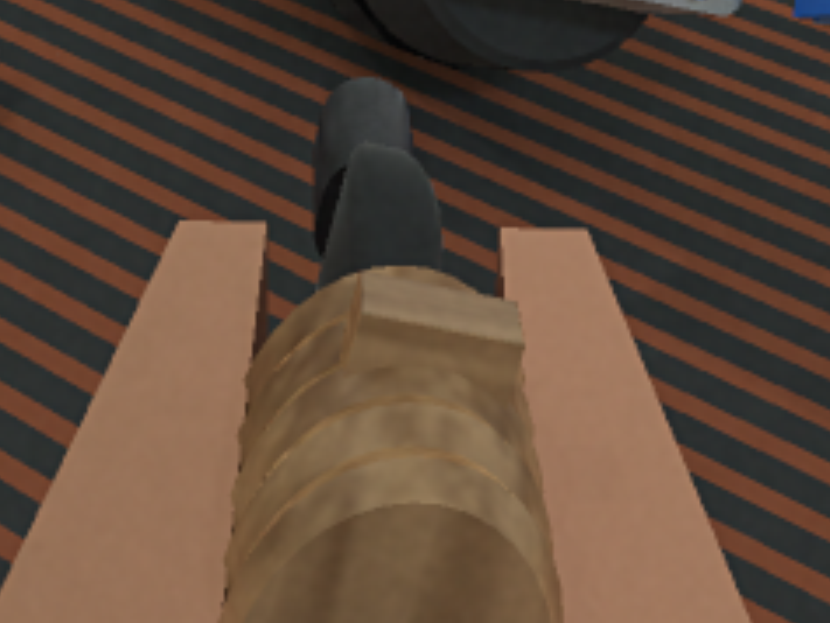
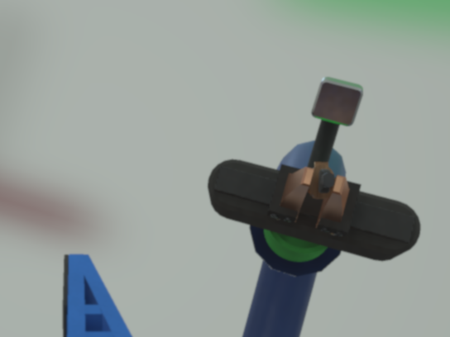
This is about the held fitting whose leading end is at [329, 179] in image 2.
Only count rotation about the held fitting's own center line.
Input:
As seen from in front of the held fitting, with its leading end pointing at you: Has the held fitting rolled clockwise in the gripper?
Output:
no
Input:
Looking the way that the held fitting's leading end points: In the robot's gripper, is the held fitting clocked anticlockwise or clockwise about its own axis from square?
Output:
clockwise
